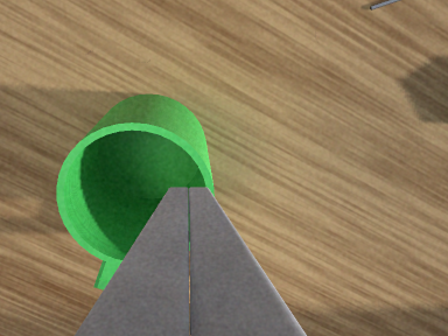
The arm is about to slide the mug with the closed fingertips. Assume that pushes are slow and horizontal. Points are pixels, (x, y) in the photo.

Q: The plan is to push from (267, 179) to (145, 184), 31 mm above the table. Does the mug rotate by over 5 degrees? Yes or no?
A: Yes
